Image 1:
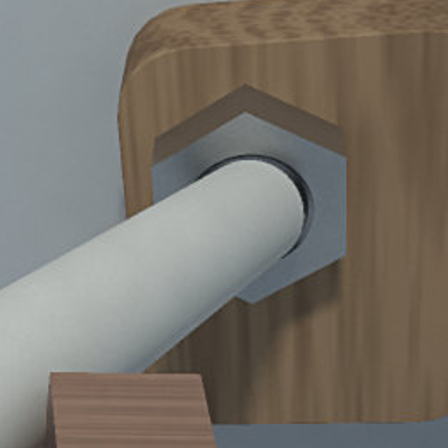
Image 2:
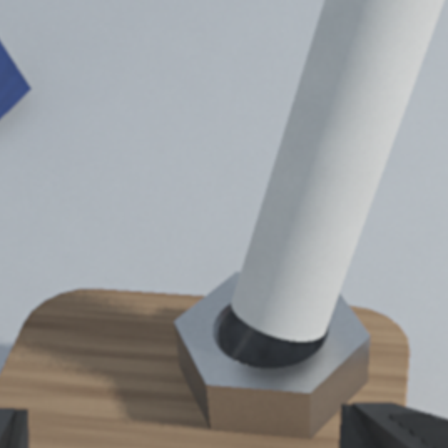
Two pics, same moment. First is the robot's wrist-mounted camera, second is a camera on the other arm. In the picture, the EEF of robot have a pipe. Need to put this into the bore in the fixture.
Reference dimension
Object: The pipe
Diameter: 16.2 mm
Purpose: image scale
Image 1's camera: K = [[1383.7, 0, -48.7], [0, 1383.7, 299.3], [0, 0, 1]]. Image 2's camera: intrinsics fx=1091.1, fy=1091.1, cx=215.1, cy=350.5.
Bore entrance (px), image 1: [249, 211]
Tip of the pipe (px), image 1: [250, 213]
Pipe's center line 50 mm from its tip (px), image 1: [127, 296]
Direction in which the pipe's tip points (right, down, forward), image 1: [0.48, -0.25, 0.84]
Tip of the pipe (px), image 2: [278, 314]
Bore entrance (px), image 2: [270, 328]
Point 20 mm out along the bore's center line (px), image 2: [266, 232]
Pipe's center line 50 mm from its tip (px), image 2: [378, 15]
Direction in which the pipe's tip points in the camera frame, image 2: [-0.26, 0.84, 0.47]
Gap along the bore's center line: 3.3 mm
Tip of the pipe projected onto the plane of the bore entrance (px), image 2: [279, 329]
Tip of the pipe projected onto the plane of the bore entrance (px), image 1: [250, 202]

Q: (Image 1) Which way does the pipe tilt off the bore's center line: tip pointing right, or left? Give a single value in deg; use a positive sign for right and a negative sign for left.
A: 17

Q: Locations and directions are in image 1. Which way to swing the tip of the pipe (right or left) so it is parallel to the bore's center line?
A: Left

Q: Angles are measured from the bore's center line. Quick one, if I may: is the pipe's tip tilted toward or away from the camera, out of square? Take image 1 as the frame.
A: Away

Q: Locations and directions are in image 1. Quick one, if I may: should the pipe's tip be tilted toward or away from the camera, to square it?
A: Toward

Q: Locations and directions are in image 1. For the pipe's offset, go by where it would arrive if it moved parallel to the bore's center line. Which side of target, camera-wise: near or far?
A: Near.

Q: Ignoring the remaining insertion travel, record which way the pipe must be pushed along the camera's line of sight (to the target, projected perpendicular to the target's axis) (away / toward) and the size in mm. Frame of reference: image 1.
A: Away, 1.5 mm

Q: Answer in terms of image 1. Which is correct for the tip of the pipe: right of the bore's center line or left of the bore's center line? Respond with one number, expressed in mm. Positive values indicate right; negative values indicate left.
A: 0.2
